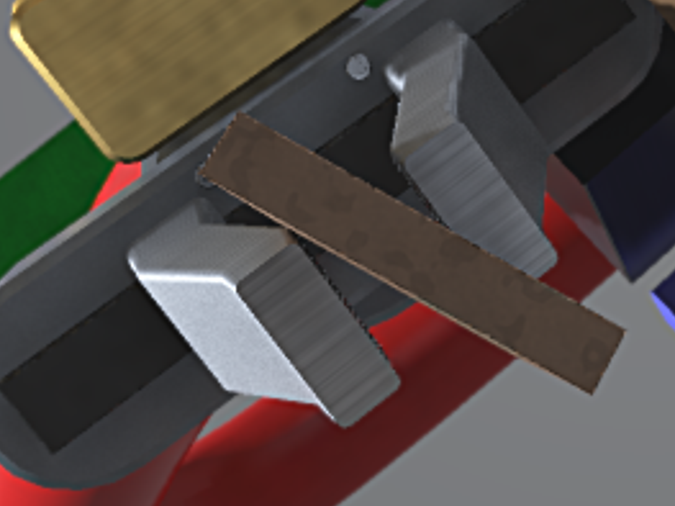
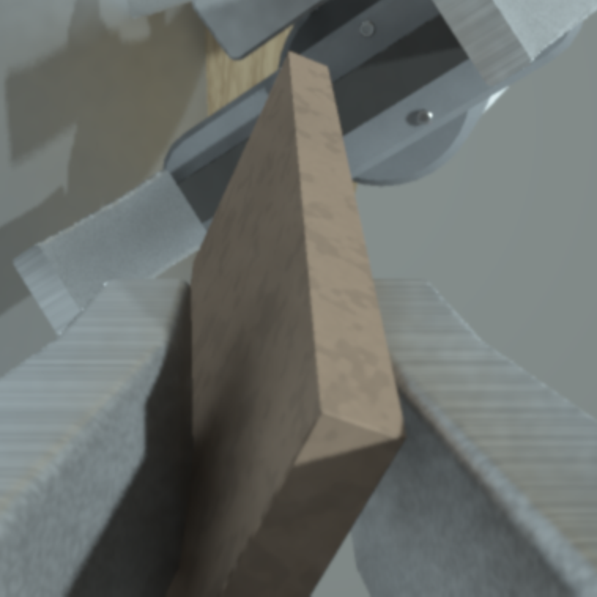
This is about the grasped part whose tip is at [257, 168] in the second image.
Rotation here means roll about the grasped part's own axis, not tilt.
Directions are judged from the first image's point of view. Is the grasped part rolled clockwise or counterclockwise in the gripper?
counterclockwise
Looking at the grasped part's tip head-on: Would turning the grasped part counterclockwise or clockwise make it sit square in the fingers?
clockwise
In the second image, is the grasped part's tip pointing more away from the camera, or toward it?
away
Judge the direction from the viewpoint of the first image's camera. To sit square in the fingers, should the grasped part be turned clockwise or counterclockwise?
clockwise
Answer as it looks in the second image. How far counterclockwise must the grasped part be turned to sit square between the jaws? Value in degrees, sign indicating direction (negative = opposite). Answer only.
23.1
